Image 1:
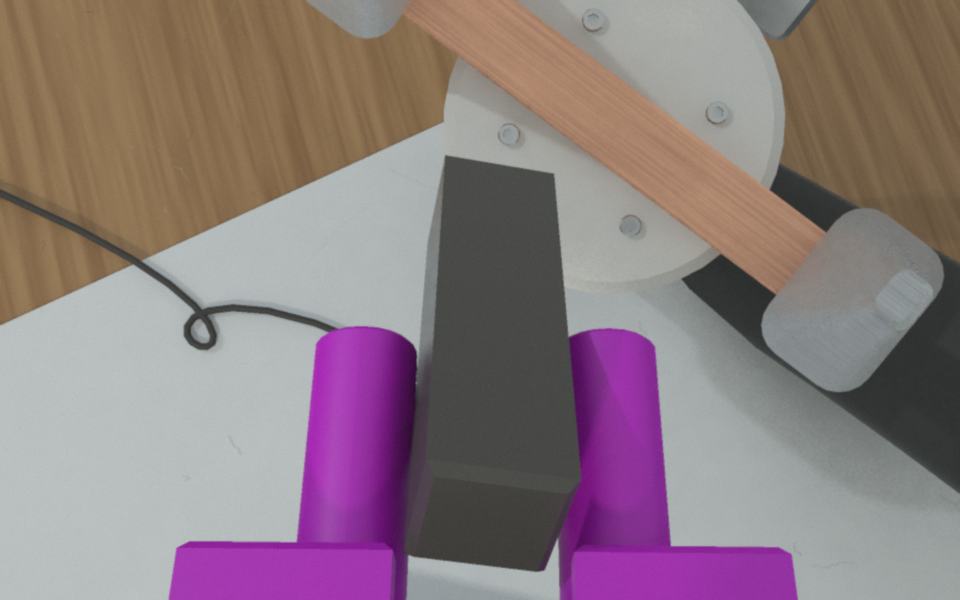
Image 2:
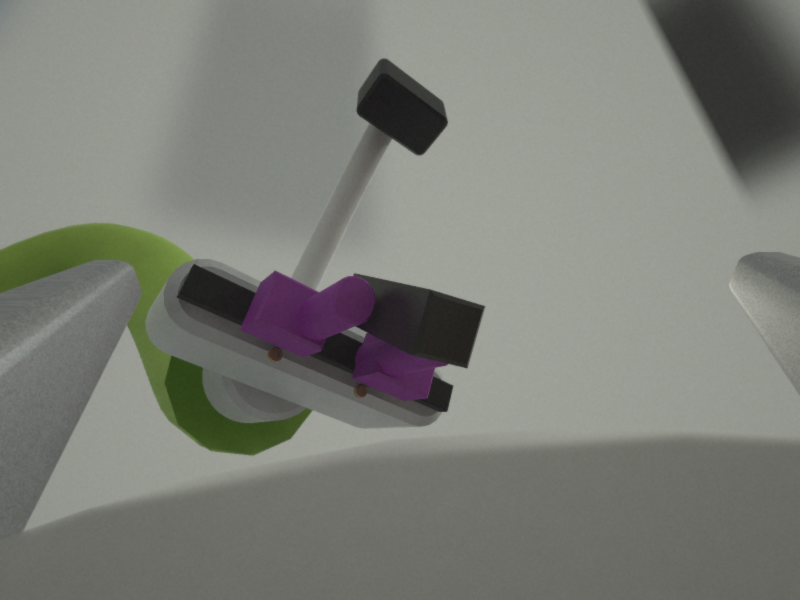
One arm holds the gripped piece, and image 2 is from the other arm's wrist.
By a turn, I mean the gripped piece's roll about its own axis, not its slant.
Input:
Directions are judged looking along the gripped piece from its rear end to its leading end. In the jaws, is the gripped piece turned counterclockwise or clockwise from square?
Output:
Clockwise

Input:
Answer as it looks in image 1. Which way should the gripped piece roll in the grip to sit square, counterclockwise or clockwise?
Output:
Counterclockwise
